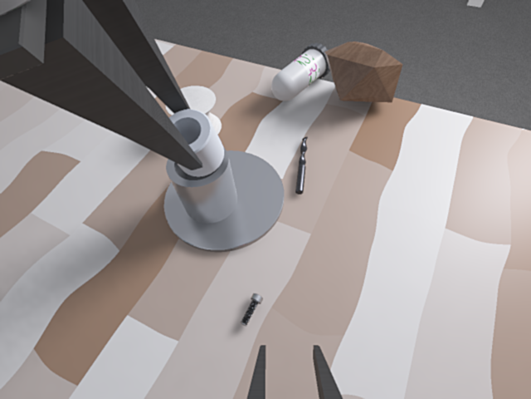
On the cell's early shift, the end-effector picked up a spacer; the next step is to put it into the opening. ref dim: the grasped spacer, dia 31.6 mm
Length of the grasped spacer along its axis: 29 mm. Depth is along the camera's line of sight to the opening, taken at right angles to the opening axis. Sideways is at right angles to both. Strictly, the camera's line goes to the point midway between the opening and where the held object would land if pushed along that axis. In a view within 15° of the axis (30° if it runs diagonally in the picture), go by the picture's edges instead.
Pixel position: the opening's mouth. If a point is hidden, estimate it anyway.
[197, 162]
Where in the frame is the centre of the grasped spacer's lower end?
[201, 154]
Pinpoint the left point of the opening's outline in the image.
[174, 169]
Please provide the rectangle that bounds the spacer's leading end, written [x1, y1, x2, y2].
[178, 134, 224, 176]
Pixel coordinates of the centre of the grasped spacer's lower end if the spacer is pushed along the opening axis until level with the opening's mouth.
[202, 160]
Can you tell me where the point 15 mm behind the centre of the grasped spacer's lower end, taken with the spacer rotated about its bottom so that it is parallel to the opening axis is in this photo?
[195, 138]
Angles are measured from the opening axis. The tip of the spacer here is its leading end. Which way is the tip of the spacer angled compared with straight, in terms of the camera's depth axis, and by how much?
Away from the camera, 12°
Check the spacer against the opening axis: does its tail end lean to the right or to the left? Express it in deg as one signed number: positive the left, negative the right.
9
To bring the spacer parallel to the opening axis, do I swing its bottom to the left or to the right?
left
